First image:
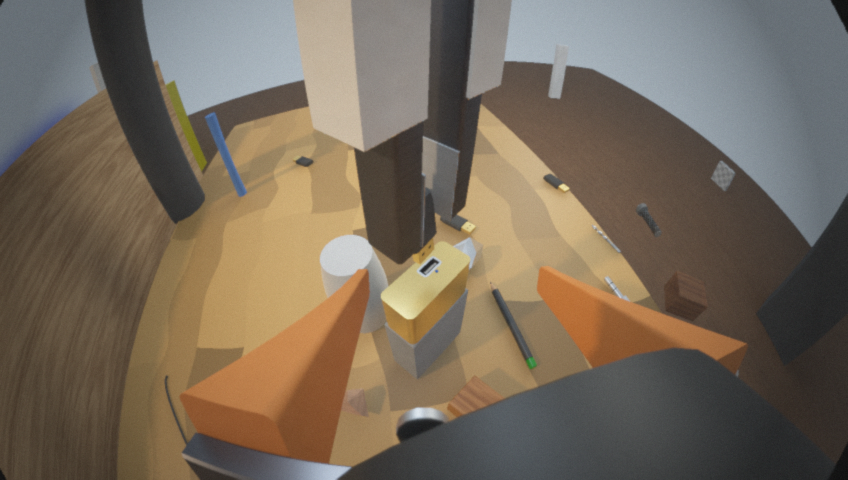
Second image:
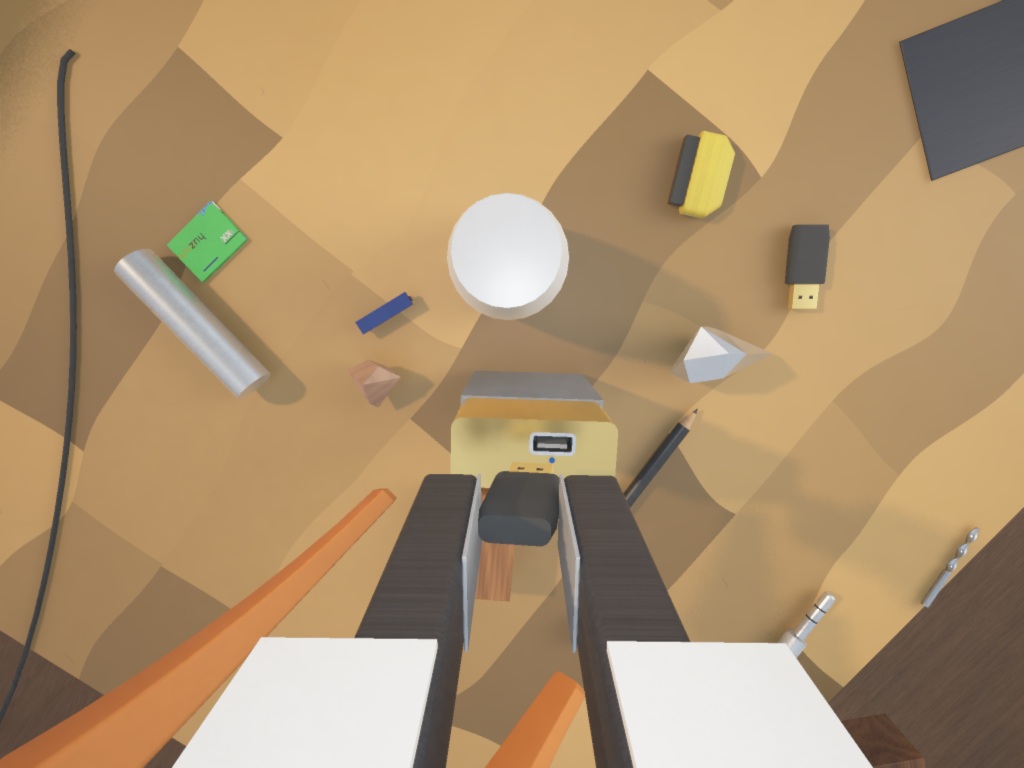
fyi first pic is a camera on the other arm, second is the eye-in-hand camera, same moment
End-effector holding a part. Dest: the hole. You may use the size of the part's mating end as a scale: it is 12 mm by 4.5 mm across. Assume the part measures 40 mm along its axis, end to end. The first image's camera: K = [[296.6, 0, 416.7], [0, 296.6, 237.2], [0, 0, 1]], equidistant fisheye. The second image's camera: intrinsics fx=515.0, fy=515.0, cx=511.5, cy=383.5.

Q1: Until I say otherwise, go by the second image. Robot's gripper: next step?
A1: Swing the part's rear end 7° right, pivoting on its tip. Move the part 7 mm right and 1 mm towards the camera. Then push it straight in.
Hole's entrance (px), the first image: (429, 266)
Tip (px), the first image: (424, 254)
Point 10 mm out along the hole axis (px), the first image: (429, 255)
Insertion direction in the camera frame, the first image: [0.03, 0.69, 0.72]
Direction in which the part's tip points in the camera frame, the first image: [0.12, 0.62, 0.78]
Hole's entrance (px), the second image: (552, 444)
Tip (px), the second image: (532, 469)
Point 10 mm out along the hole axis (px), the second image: (554, 453)
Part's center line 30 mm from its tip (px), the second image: (519, 511)
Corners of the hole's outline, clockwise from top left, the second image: (533, 435), (572, 436), (571, 452), (532, 451)
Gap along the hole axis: 18 mm
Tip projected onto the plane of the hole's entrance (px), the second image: (530, 450)
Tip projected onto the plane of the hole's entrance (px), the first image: (424, 276)

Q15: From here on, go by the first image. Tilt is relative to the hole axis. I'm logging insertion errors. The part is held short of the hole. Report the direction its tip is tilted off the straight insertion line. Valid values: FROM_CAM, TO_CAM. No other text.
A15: FROM_CAM

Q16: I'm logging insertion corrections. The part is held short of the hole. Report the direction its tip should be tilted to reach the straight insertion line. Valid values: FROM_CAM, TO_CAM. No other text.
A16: TO_CAM

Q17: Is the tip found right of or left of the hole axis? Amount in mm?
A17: Left, 3 mm

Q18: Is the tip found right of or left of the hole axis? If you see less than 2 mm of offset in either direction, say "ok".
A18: Left

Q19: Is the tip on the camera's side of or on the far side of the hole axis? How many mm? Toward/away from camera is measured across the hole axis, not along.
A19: Camera's side, 7 mm

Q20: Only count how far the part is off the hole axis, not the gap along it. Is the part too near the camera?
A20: Yes
